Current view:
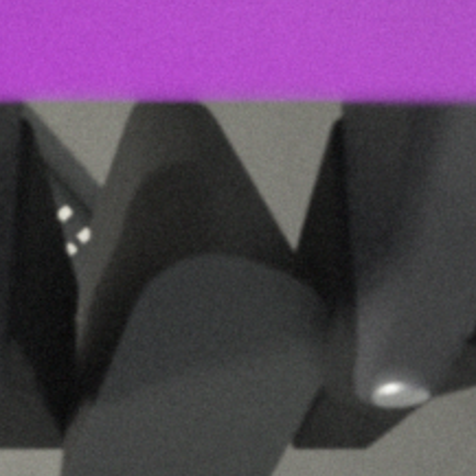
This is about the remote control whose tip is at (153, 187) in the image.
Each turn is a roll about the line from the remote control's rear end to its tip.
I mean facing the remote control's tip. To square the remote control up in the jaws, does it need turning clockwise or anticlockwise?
clockwise
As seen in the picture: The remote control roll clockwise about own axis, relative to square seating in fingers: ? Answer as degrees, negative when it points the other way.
22.0
